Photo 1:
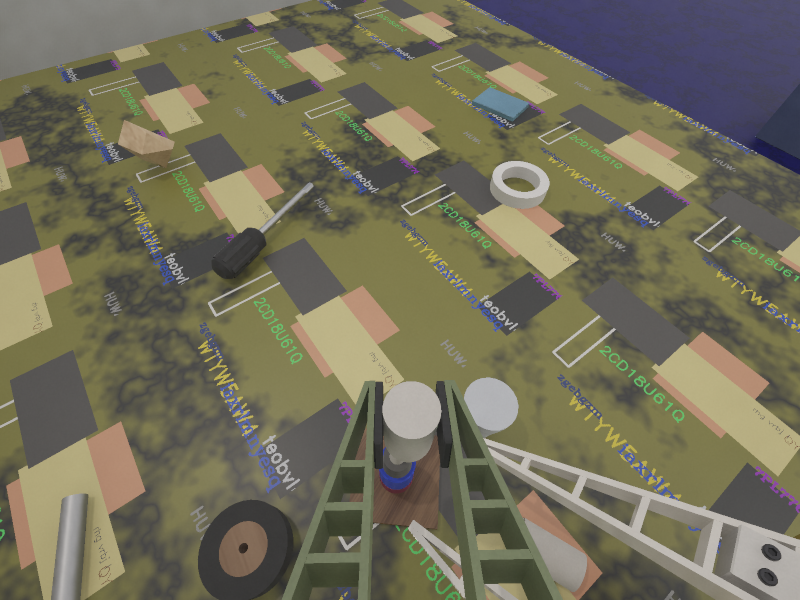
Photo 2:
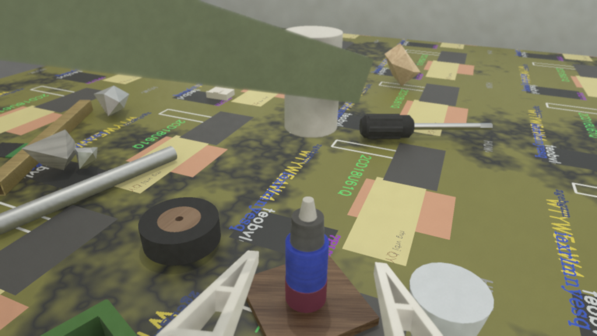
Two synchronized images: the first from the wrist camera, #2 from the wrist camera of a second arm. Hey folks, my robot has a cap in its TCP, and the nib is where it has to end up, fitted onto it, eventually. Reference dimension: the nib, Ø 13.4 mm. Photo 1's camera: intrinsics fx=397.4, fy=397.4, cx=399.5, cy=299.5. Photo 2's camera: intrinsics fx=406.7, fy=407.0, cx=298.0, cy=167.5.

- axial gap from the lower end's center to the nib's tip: 30.3 mm
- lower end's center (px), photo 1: [408, 436]
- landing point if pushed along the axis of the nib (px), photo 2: [308, 205]
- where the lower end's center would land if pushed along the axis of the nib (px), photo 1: [405, 457]
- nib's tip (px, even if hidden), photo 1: [397, 452]
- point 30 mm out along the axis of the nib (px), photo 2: [310, 123]
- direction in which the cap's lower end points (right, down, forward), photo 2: [-0.01, 0.87, 0.49]
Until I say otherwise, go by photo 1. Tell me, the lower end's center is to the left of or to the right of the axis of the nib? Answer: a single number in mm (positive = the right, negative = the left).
+3.2
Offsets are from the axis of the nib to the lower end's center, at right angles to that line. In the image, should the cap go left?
Yes
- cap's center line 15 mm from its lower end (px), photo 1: [409, 424]
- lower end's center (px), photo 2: [310, 126]
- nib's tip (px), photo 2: [308, 199]
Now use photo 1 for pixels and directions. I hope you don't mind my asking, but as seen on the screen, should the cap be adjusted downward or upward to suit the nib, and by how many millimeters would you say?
Upward, 1.9 mm
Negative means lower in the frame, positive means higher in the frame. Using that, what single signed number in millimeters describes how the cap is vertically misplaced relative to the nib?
-1.9 mm
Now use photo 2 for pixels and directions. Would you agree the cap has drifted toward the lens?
Yes
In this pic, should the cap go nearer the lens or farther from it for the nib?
Farther
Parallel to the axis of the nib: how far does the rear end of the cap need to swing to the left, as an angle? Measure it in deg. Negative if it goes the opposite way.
0
